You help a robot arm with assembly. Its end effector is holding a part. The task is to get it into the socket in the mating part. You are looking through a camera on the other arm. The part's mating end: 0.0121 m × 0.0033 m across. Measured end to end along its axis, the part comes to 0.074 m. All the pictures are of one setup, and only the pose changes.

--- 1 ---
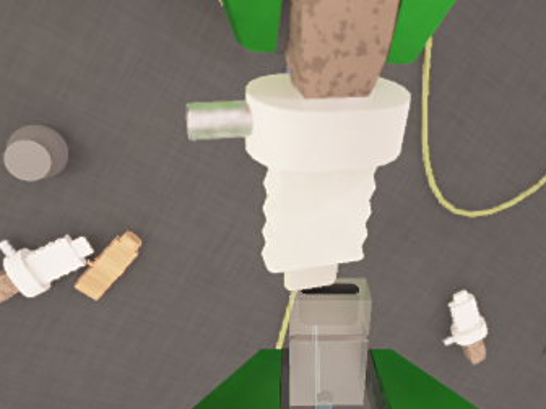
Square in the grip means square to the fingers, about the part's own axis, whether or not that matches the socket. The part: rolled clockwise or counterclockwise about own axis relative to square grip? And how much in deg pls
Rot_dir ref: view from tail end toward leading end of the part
Counterclockwise, 1 degree

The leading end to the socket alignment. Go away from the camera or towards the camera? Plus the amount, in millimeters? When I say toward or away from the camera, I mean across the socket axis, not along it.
Towards, 1.5 mm

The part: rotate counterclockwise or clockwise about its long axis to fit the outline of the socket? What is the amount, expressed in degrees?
Clockwise, 17 degrees

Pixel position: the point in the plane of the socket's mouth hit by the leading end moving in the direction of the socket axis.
[310, 284]

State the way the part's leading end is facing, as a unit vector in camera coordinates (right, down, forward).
[-0.07, 0.84, 0.54]

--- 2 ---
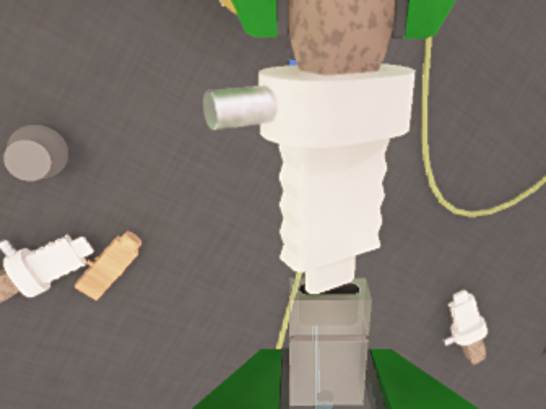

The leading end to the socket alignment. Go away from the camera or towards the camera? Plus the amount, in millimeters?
Away, 2.3 mm

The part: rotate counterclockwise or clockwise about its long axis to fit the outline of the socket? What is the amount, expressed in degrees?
Clockwise, 31 degrees

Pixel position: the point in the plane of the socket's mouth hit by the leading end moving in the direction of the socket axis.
[329, 294]

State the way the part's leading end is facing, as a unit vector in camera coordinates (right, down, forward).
[-0.01, 0.91, 0.40]

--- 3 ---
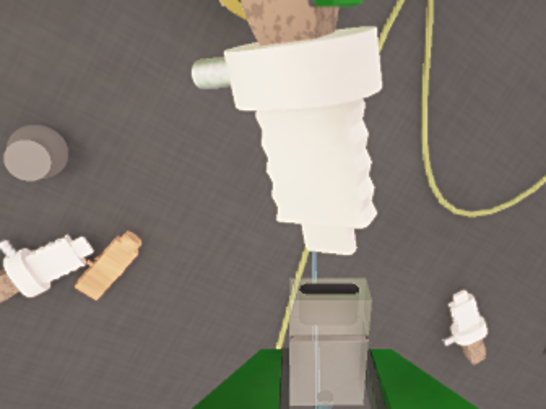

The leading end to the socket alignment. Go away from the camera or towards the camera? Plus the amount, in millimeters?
Towards, 3.4 mm

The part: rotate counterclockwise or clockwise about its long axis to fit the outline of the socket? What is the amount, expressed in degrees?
Counterclockwise, 28 degrees

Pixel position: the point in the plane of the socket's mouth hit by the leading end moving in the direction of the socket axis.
[329, 280]

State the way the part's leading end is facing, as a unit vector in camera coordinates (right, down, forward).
[0.16, 0.90, 0.40]

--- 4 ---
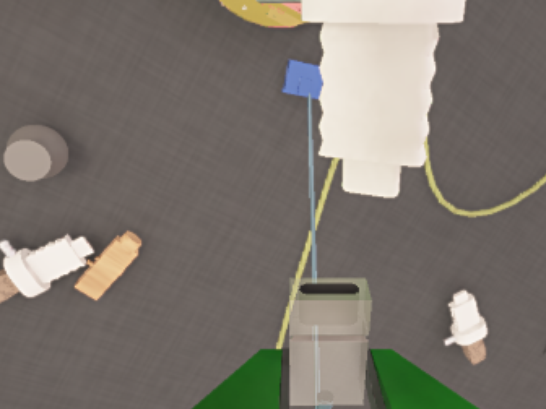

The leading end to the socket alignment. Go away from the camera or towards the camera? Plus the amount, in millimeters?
Towards, 5.7 mm

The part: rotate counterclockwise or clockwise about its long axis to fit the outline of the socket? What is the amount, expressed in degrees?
Counterclockwise, 23 degrees

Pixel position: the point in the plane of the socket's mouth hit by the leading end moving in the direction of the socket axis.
[363, 277]

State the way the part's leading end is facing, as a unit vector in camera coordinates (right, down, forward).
[0.01, 0.91, 0.41]

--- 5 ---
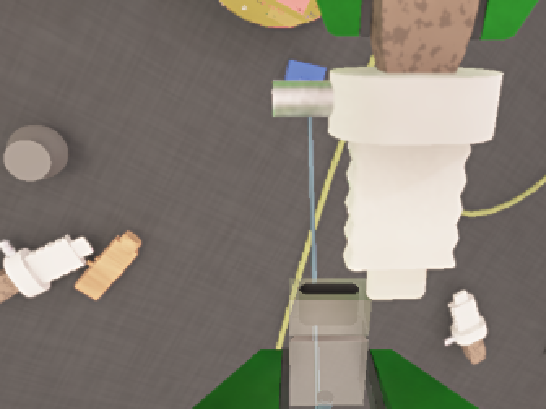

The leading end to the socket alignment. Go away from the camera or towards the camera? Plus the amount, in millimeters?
Away, 4.6 mm

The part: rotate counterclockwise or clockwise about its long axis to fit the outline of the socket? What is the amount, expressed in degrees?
Clockwise, 3 degrees

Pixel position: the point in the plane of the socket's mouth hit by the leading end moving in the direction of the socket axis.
[393, 307]

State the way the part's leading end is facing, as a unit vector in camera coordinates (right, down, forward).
[0.00, 0.93, 0.37]

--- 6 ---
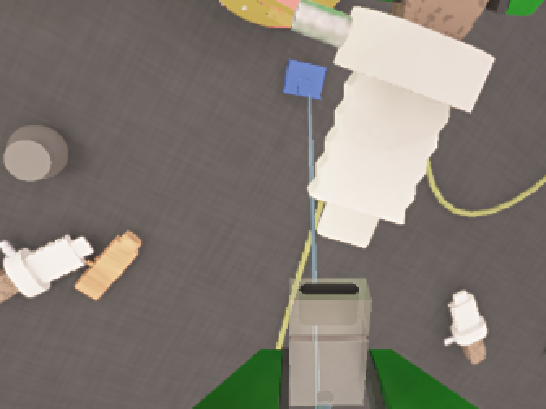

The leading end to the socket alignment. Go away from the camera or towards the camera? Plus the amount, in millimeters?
Towards, 3.6 mm

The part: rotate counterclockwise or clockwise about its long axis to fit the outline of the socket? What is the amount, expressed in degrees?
Clockwise, 4 degrees

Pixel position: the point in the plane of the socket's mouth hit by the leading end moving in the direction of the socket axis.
[339, 280]

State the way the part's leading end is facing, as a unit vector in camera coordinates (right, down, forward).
[-0.33, 0.90, 0.29]

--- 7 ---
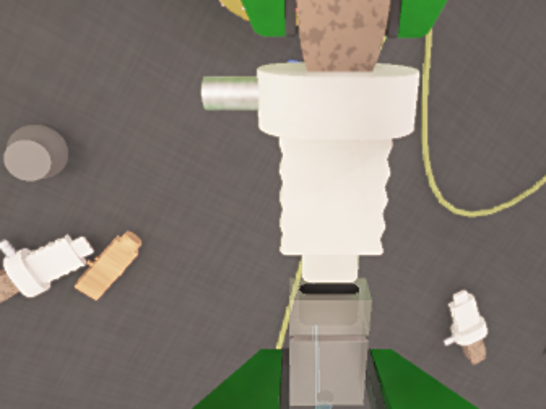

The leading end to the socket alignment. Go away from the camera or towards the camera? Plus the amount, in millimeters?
0.0 mm

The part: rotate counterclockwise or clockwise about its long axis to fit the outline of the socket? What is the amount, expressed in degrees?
0 degrees

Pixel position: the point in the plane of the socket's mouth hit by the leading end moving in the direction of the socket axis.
[329, 288]

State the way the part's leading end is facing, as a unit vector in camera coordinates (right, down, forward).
[-0.01, 0.91, 0.40]

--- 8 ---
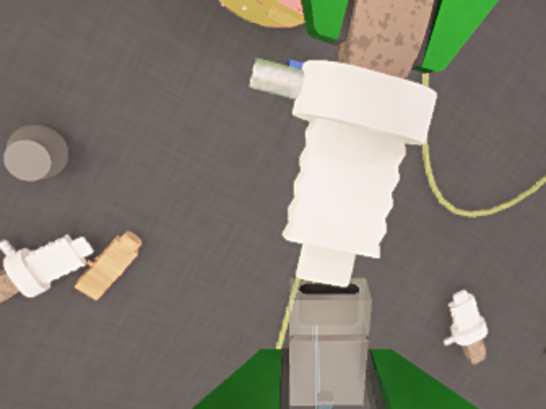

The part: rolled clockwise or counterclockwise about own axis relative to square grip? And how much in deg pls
Clockwise, 6 degrees

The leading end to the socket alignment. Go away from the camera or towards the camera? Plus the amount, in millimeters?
Towards, 0.3 mm

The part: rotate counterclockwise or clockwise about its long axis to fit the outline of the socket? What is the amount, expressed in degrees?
Clockwise, 6 degrees

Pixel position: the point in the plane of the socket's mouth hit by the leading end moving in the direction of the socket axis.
[321, 287]

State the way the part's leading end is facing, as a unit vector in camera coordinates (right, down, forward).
[-0.22, 0.97, 0.09]
